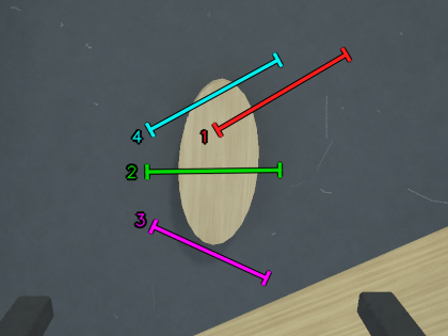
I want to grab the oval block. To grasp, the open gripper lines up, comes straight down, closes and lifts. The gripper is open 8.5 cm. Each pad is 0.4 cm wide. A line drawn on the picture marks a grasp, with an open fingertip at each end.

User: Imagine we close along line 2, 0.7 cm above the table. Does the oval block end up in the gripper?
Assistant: Yes.
